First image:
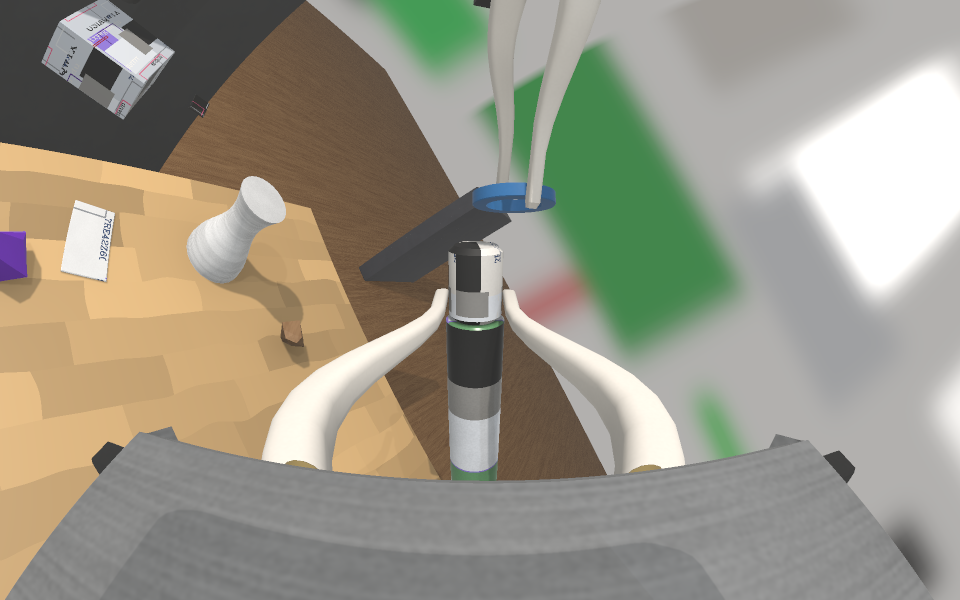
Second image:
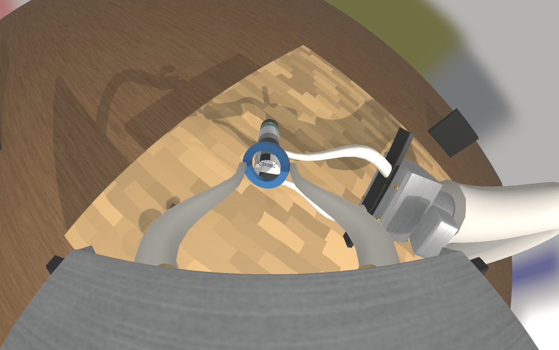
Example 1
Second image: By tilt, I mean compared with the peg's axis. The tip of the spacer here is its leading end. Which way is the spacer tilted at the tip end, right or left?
Right

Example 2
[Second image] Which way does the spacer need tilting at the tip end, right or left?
Left

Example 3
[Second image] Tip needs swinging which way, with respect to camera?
Toward the camera.

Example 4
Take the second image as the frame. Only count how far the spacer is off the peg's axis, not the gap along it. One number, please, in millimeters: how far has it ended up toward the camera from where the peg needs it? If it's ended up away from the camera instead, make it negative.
+13.6 mm
